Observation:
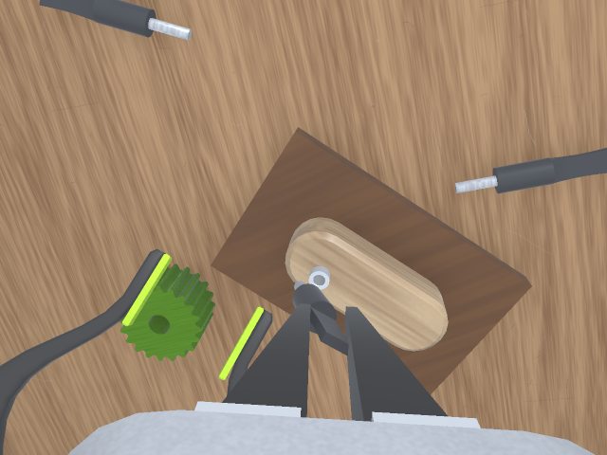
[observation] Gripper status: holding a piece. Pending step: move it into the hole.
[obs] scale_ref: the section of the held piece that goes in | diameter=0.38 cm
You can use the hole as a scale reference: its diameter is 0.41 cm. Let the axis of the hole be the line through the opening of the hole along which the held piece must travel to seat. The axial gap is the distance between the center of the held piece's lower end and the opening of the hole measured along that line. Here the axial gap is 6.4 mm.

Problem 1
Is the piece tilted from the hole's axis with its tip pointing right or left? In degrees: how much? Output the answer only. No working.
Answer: left, 14°

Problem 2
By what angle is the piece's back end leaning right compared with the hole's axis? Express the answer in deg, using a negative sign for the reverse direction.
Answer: 14

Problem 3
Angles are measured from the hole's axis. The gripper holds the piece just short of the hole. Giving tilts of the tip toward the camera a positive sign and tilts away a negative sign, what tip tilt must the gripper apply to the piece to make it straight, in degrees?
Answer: +15°

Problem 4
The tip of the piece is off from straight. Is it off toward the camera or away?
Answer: away

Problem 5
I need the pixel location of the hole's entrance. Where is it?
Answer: (319, 280)

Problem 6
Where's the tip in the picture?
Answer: (299, 286)

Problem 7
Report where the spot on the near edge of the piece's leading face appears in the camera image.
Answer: (300, 280)

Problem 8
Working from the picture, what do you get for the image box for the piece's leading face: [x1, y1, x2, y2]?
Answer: [293, 280, 305, 291]

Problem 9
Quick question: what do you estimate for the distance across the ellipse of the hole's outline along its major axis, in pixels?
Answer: 12 px

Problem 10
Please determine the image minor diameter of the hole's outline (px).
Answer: 10 px

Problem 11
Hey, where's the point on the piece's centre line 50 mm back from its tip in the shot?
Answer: (335, 340)

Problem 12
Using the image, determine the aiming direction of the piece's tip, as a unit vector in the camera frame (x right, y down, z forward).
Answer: [-0.18, -0.16, 0.97]

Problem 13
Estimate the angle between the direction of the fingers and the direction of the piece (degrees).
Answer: 14°

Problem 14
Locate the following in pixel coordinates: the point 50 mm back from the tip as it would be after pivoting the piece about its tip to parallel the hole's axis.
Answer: (276, 377)

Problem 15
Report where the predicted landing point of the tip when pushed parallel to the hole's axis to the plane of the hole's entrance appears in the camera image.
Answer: (301, 277)

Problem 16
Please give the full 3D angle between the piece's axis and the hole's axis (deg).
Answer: 20°
